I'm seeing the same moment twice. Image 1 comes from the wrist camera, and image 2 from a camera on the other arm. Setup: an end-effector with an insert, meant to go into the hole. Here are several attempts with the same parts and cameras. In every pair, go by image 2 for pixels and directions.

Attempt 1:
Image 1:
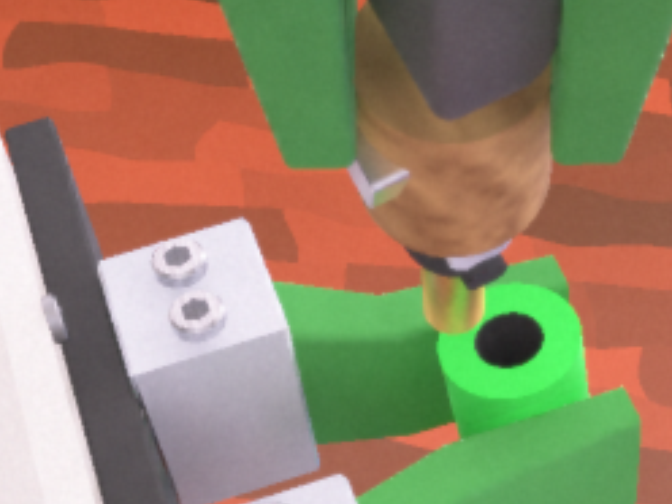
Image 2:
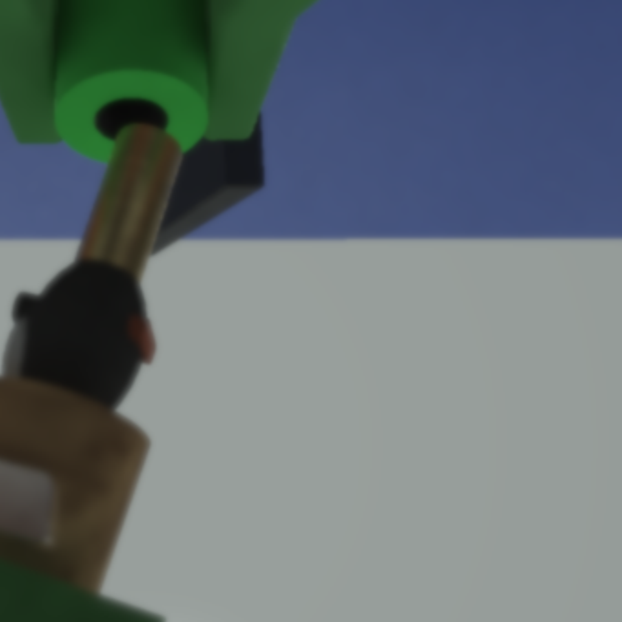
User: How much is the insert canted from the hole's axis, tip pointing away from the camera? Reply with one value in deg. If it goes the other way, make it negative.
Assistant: -2.7
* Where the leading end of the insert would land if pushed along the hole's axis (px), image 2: [150, 90]
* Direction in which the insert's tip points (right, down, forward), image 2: [0.30, -0.92, 0.25]
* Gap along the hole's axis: 6 mm

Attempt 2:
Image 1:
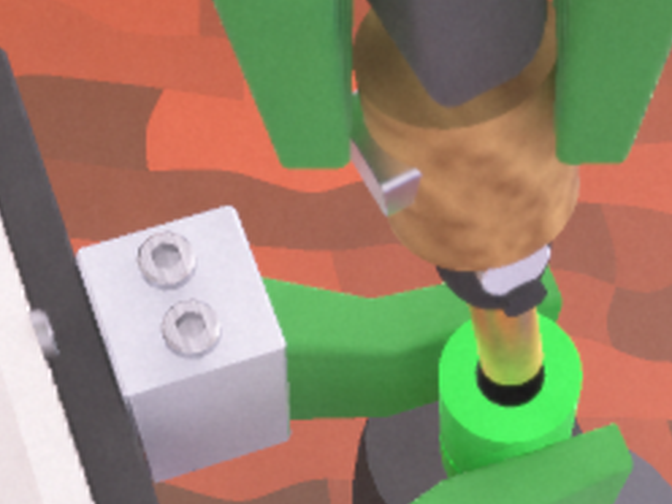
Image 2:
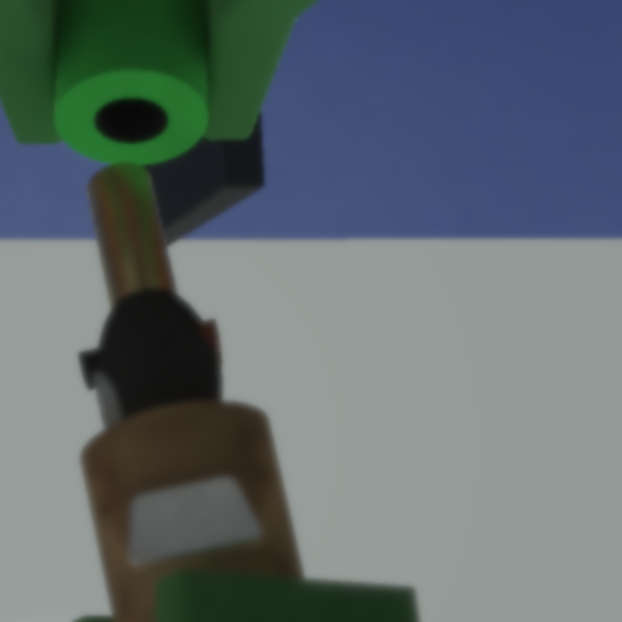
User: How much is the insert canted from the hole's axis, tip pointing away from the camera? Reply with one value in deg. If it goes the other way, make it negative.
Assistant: +4.1
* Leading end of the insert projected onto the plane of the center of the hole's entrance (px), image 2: [118, 118]
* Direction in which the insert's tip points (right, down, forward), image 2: [-0.17, -0.91, 0.38]
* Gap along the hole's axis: 7 mm
